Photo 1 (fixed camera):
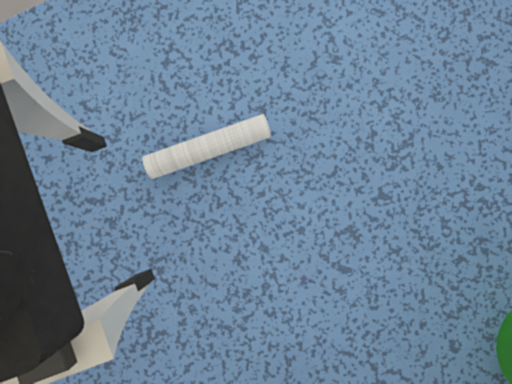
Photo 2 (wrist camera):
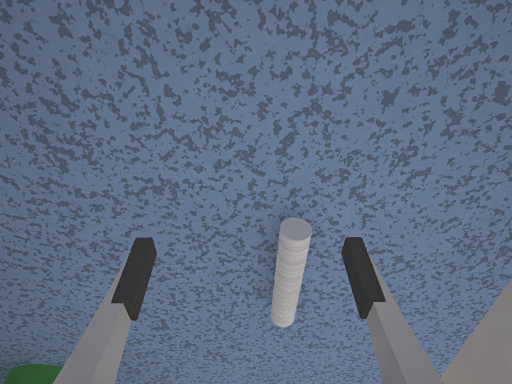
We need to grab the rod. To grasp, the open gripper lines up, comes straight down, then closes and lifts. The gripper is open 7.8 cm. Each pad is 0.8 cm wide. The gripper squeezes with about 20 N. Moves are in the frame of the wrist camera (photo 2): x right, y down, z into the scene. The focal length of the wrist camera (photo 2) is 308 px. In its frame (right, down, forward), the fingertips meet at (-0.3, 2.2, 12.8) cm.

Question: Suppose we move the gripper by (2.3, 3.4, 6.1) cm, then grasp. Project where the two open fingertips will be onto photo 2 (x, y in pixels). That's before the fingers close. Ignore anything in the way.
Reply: (225, 283) and (351, 282)

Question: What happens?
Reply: It's held firmly, and lifts cleanly.
